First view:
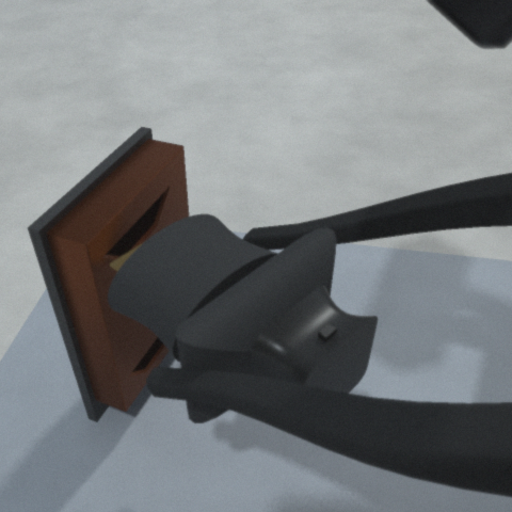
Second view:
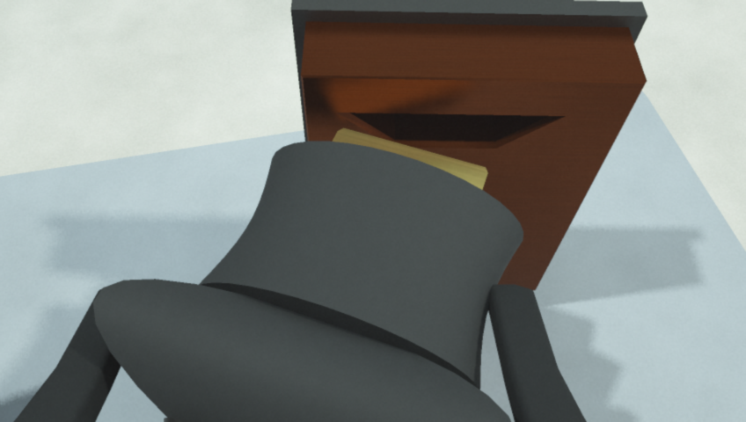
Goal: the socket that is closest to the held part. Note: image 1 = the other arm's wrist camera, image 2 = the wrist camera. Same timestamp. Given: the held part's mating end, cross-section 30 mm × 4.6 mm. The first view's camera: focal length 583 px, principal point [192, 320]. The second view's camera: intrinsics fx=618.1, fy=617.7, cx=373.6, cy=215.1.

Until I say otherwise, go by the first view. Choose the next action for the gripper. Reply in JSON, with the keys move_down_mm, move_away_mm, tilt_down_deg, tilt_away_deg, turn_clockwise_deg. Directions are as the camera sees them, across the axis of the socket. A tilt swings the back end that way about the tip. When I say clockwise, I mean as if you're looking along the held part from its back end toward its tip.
{"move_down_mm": -5.0, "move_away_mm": 5.3, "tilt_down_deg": -13, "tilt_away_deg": 15, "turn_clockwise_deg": 1}
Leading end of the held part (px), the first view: [144, 247]
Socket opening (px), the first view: [140, 231]
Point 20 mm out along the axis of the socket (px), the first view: [192, 245]
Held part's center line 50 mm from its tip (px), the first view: [255, 321]
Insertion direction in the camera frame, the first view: [-0.89, -0.29, 0.36]
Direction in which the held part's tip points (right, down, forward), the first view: [-0.68, -0.49, 0.55]
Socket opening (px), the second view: [447, 131]
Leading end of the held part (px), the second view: [412, 154]
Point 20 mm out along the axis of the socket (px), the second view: [454, 215]
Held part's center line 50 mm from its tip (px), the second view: [310, 394]
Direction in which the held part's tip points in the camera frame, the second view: [0.34, -0.78, 0.52]
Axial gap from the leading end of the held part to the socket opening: 5.9 mm
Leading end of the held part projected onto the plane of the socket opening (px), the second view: [411, 131]
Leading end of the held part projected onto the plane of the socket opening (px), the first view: [129, 243]
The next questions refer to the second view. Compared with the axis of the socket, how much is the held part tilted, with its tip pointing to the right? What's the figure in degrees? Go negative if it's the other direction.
20
